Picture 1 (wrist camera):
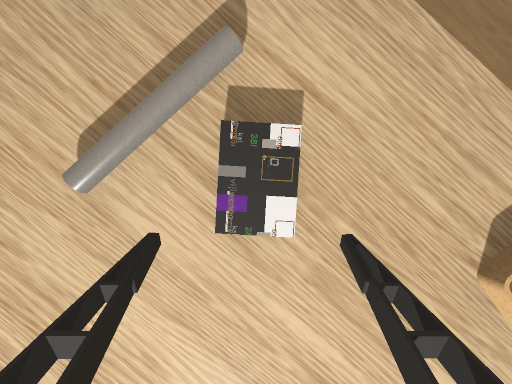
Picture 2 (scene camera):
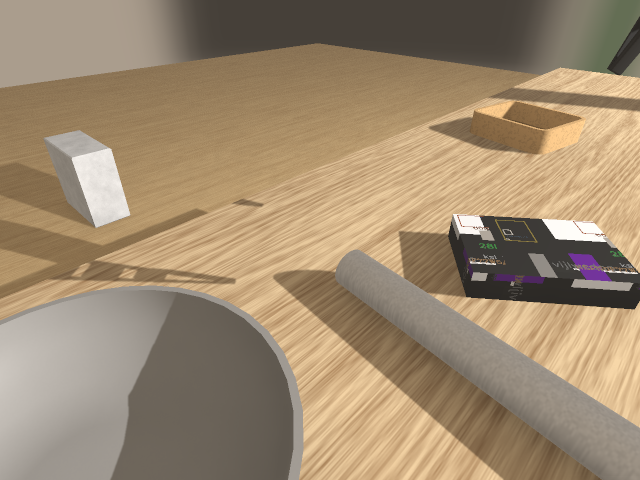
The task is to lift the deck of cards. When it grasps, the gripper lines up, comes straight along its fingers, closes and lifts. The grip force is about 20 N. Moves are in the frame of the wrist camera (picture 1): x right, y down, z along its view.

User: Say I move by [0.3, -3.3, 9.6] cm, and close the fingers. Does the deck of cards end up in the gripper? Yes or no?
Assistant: Yes

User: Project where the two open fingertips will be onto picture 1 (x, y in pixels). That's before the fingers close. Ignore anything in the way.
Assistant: [207, 177] and [305, 178]

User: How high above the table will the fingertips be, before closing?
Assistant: 1.3 cm

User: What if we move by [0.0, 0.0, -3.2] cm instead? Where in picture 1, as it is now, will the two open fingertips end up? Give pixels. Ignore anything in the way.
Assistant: [124, 256] and [372, 257]

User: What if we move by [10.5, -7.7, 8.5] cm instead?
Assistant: [335, 120] and [438, 121]

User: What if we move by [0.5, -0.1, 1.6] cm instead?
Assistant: [181, 231] and [339, 232]

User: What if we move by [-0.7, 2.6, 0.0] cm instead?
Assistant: [144, 294] and [324, 295]

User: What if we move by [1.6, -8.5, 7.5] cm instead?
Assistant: [219, 106] and [329, 108]

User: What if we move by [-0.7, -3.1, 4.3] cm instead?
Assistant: [175, 176] and [307, 178]

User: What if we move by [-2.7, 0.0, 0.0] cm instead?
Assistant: [100, 238] and [280, 239]
